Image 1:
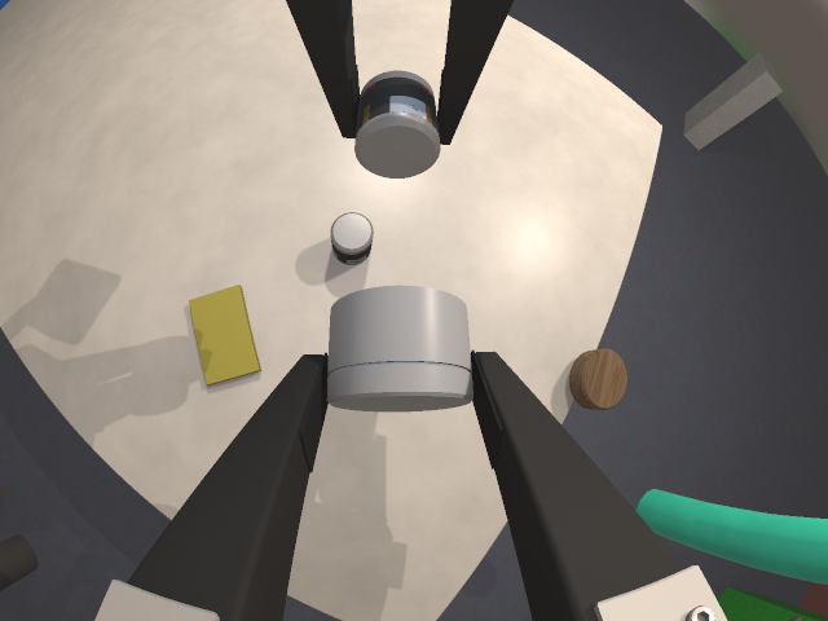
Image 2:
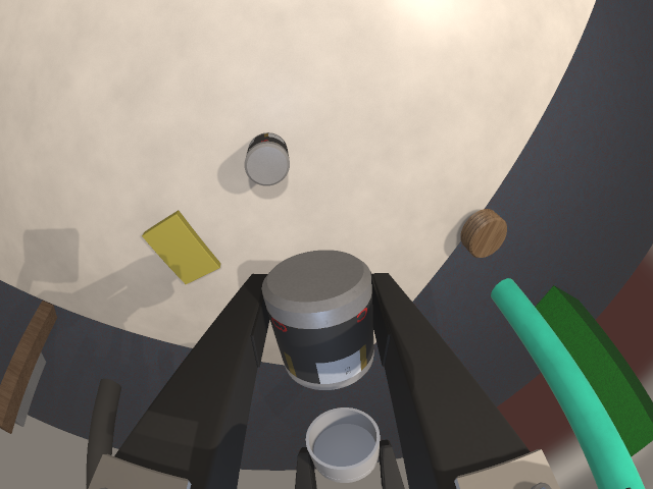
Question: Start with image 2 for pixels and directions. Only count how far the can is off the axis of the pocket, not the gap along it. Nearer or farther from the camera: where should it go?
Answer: nearer
